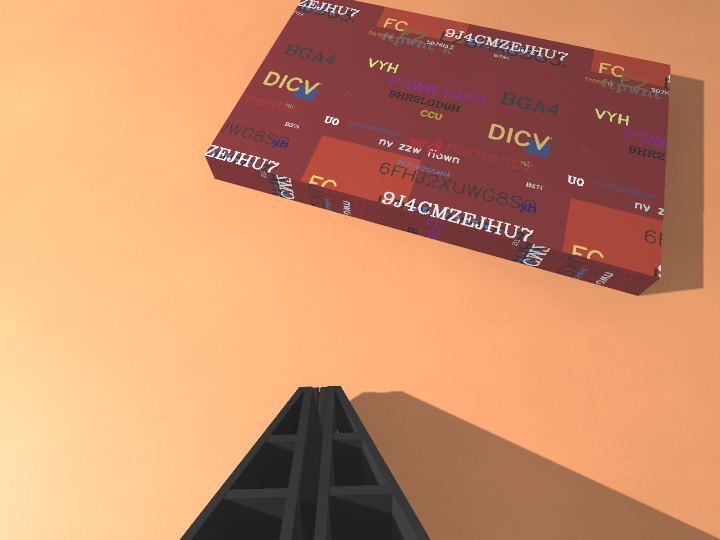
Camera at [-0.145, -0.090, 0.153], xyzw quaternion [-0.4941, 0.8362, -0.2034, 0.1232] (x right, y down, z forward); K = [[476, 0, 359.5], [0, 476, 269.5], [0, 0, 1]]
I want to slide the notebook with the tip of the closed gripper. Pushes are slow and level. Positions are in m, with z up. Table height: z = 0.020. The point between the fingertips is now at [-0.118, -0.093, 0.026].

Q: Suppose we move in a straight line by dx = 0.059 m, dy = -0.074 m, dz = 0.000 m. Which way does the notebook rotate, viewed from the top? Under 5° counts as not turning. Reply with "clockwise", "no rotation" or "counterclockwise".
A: no rotation

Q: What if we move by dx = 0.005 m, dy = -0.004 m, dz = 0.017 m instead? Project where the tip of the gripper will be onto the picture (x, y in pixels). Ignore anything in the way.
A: [319, 365]
